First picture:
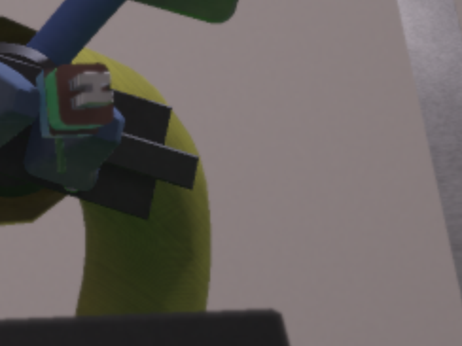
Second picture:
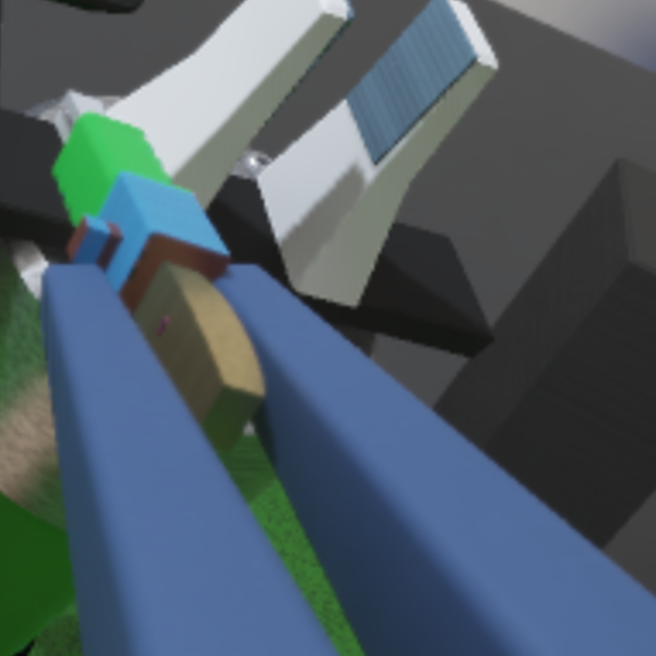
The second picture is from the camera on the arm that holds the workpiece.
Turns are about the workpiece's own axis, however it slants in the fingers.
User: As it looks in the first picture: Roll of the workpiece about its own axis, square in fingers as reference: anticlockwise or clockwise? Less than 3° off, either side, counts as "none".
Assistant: anticlockwise
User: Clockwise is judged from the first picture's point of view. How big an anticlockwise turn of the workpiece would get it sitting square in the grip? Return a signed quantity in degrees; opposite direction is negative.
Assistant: -19
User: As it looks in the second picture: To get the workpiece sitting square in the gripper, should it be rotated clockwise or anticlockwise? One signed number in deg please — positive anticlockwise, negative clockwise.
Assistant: 19
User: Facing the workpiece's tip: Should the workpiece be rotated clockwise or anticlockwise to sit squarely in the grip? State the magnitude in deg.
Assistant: clockwise, 19°
